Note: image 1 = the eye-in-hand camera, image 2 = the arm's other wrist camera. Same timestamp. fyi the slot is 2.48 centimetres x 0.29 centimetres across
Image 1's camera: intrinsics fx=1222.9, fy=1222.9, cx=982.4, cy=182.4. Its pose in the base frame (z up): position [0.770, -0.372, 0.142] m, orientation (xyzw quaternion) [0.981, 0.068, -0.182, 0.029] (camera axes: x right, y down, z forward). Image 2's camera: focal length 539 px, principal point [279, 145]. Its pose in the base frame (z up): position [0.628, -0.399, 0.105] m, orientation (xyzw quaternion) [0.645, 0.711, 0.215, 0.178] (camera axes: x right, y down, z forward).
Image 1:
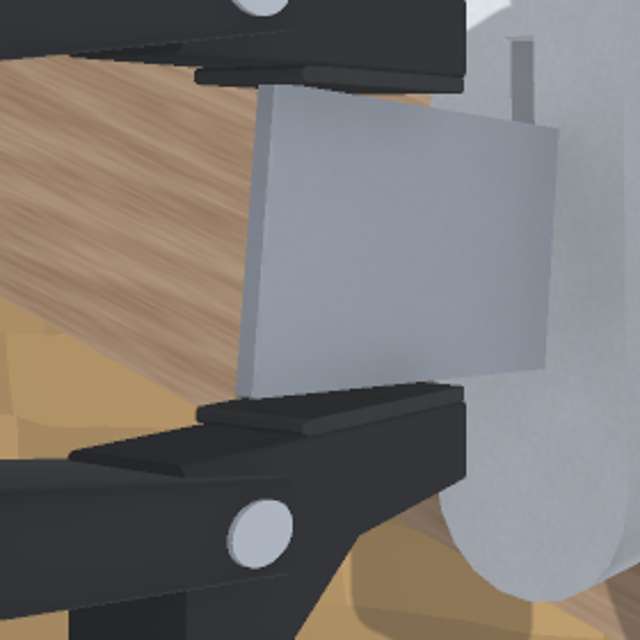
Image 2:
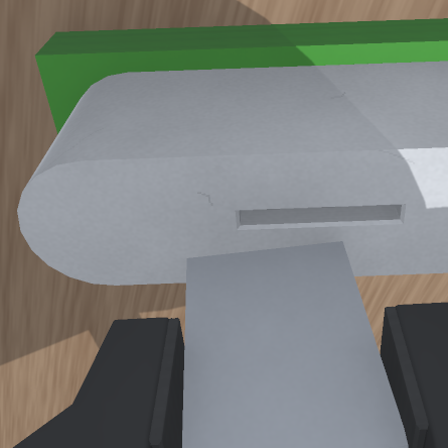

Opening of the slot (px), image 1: [520, 161]
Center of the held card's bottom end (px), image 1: [544, 247]
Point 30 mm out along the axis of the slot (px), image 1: [253, 167]
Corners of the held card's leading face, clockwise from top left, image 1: [543, 128], [560, 128], [546, 368], [529, 367]
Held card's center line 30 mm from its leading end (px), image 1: [278, 239]
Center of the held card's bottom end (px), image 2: [265, 253]
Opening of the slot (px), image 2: [320, 217]
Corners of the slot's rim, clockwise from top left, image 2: [238, 212], [402, 206], [400, 221], [240, 227]
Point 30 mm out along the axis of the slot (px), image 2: [345, 401]
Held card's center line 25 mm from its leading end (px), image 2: [288, 405]
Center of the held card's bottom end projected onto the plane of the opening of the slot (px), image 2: [265, 243]
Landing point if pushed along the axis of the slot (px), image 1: [560, 245]
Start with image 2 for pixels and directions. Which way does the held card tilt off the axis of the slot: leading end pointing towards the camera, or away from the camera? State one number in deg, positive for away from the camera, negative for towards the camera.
-0.5
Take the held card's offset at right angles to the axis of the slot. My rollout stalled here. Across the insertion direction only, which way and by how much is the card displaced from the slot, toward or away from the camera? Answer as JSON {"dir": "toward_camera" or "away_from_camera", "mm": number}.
{"dir": "away_from_camera", "mm": 4.7}
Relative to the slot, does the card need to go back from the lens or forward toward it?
Forward toward the lens, 4.7 mm.
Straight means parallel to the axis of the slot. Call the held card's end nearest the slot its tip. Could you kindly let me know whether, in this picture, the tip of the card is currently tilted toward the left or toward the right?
The tip is tilted toward the left.
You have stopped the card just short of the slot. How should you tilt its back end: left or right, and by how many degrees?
Left, 5.9°
